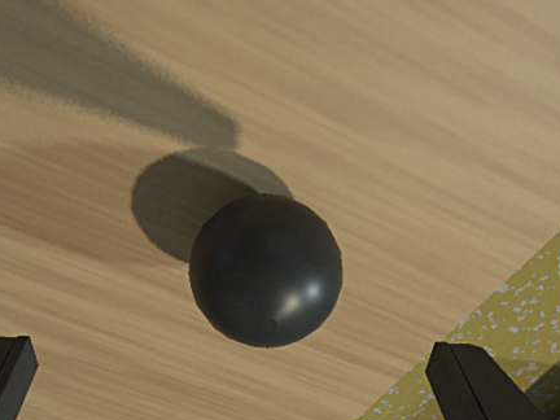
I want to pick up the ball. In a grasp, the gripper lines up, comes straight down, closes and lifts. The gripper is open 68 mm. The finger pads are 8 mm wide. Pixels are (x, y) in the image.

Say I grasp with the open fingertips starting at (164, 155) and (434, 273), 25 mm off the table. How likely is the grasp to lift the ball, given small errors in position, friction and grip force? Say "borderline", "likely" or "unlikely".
unlikely
